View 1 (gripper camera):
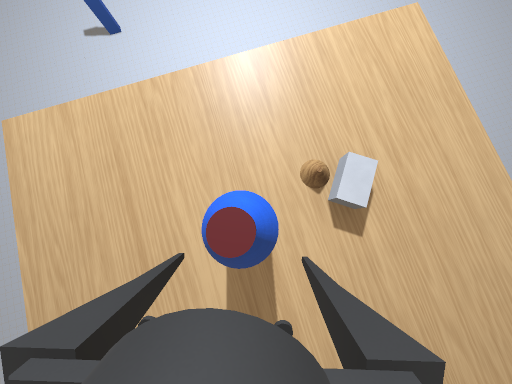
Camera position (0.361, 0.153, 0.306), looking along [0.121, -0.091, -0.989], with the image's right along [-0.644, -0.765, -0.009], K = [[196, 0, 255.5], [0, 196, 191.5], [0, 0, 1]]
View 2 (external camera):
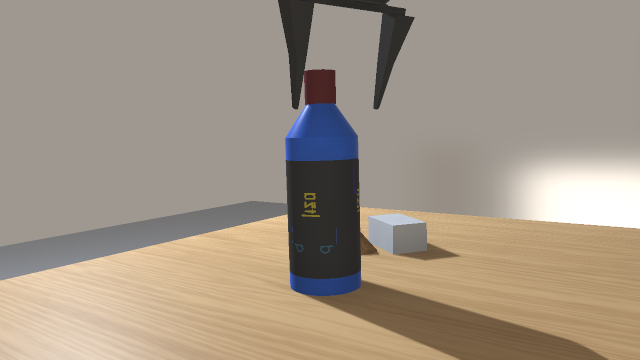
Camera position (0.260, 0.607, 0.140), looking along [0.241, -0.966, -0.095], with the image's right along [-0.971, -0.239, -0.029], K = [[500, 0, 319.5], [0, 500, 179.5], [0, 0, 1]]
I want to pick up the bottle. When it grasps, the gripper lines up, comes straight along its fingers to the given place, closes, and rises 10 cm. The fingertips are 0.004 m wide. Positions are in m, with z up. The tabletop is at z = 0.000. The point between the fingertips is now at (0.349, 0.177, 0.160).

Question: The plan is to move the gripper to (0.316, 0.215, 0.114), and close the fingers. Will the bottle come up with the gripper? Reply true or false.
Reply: false

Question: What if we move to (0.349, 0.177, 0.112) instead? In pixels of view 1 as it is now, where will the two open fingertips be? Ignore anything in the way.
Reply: (203, 247) and (290, 249)

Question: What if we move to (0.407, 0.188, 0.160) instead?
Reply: (126, 204) and (238, 207)

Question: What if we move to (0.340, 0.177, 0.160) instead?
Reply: (191, 265) and (310, 268)

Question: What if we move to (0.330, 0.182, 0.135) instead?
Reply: (204, 273) and (306, 276)

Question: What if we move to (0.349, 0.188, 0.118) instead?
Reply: (191, 255) and (282, 258)

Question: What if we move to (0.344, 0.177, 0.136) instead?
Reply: (198, 255) and (299, 258)

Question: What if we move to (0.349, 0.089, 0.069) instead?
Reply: (269, 194) and (339, 196)

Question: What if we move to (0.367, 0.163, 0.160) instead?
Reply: (184, 223) and (299, 226)
